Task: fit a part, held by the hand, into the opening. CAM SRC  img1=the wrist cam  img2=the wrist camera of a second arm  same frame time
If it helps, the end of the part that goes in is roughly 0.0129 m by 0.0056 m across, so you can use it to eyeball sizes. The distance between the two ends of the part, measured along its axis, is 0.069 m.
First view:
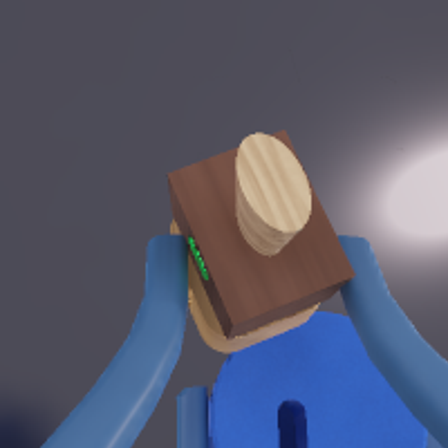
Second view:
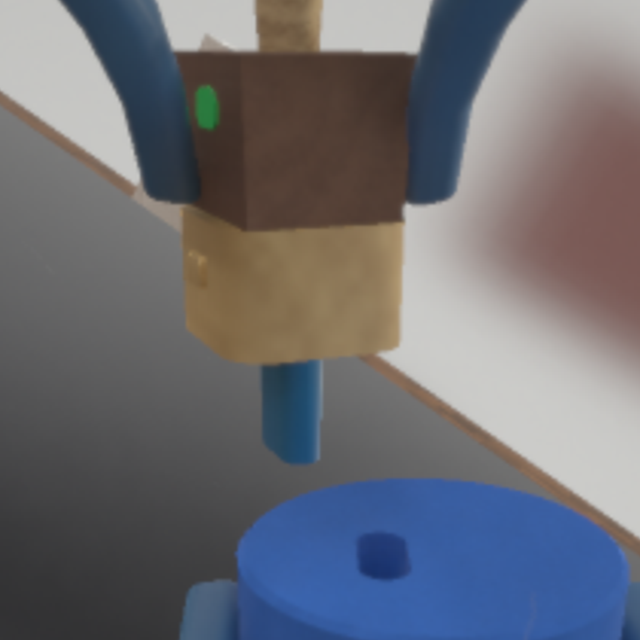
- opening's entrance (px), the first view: [292, 430]
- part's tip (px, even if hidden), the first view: [235, 297]
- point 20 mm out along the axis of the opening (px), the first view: [307, 423]
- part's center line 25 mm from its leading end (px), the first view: [245, 266]
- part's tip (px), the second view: [290, 450]
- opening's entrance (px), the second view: [382, 555]
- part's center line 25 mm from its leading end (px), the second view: [289, 269]
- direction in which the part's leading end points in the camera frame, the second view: [0.00, 0.90, 0.44]
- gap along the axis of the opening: 3 mm
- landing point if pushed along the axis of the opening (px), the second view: [290, 469]
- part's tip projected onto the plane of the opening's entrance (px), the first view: [234, 300]
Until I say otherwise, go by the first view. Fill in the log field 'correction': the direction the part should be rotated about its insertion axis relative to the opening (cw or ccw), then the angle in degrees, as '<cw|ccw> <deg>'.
cw 21
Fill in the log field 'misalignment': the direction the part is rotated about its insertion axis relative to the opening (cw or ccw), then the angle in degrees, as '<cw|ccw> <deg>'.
ccw 21
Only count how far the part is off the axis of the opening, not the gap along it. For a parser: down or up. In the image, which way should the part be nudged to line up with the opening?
down
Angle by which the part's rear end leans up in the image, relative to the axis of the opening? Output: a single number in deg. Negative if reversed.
0
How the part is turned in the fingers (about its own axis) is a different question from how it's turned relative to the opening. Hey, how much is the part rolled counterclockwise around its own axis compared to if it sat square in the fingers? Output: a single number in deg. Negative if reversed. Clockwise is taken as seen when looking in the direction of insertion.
23
